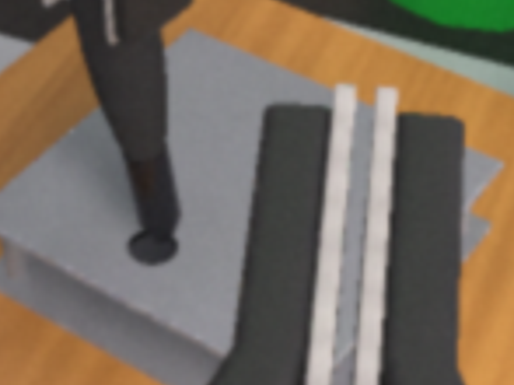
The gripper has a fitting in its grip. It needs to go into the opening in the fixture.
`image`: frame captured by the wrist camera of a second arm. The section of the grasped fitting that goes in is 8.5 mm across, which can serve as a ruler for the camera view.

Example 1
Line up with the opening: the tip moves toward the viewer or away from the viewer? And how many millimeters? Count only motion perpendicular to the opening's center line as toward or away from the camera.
1.8 mm toward
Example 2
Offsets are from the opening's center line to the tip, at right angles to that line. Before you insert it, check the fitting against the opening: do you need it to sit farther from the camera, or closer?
Closer
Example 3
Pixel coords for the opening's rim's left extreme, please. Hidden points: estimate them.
(127, 247)
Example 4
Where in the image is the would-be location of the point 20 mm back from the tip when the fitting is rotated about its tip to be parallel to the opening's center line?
(160, 157)
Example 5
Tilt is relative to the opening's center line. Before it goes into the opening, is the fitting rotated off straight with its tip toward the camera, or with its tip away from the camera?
It's rotated with its tip toward the camera.
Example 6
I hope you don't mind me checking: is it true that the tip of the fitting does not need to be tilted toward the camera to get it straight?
Yes
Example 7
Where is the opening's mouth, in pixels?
(152, 246)
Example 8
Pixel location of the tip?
(163, 236)
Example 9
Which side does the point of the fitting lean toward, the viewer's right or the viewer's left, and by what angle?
The viewer's right, 8°
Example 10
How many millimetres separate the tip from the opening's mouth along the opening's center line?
0.9 mm
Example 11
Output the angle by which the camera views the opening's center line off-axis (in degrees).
44
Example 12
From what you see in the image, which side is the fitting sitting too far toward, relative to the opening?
The right
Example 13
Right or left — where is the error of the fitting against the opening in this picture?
Right
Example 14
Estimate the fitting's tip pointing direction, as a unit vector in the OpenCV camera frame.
[0.15, 0.78, 0.61]
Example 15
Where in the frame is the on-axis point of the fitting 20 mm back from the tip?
(145, 150)
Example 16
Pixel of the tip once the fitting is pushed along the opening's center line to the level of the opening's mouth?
(163, 239)
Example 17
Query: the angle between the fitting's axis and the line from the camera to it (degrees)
53
